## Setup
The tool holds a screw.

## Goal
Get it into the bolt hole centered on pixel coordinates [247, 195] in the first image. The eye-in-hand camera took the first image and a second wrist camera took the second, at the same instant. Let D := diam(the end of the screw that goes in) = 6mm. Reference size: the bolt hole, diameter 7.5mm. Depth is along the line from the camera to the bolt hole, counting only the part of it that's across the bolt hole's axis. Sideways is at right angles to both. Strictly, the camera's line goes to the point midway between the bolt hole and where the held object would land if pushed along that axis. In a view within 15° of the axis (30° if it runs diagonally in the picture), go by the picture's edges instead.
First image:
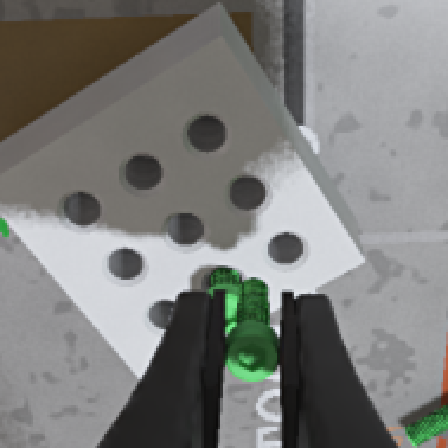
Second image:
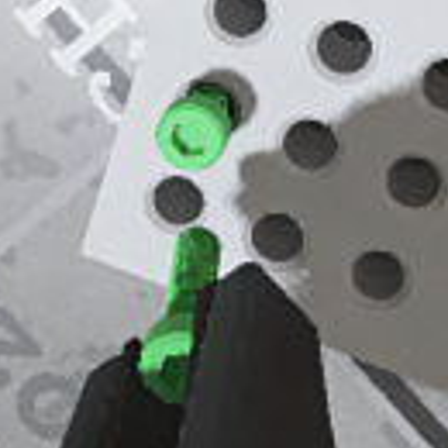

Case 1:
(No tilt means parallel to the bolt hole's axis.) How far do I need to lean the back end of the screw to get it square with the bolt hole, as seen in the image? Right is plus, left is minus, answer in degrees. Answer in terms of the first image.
2°
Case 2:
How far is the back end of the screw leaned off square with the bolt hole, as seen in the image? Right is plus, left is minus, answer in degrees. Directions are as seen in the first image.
-2°
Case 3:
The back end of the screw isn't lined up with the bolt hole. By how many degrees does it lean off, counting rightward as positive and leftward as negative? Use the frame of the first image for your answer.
-2°
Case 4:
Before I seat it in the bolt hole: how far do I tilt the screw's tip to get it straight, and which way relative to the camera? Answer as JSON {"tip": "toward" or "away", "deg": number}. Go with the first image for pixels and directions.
{"tip": "toward", "deg": 9}
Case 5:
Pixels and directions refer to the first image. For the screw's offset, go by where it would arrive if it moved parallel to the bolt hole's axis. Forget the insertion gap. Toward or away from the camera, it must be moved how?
Toward the camera
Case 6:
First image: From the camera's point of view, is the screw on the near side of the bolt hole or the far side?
The far side.
